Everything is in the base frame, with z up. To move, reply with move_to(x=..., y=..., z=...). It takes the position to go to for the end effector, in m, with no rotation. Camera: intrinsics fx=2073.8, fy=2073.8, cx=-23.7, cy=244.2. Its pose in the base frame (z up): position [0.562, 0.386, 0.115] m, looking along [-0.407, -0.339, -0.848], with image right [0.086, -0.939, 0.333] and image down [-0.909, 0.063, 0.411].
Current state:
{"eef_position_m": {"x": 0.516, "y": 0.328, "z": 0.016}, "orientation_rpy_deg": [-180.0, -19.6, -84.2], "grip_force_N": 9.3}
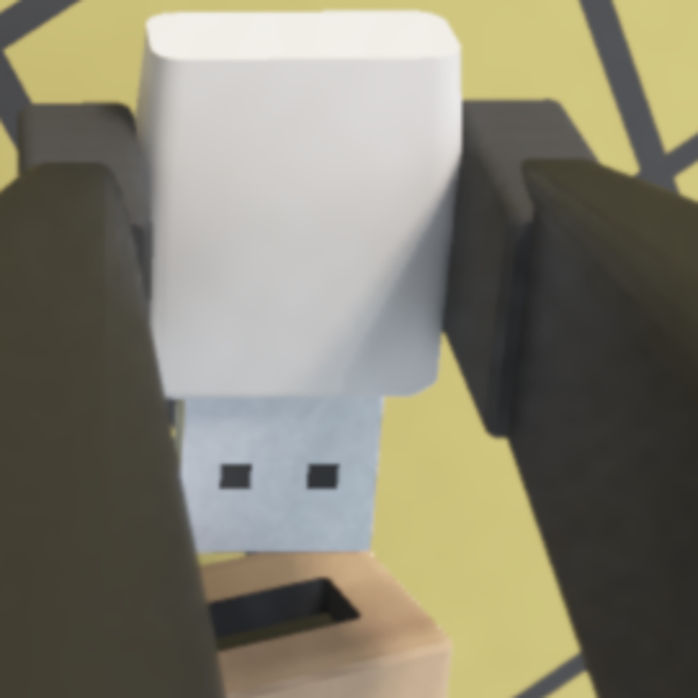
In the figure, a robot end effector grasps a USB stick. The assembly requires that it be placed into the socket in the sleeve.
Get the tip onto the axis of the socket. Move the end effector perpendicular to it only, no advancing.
move_to(x=0.516, y=0.328, z=0.016)
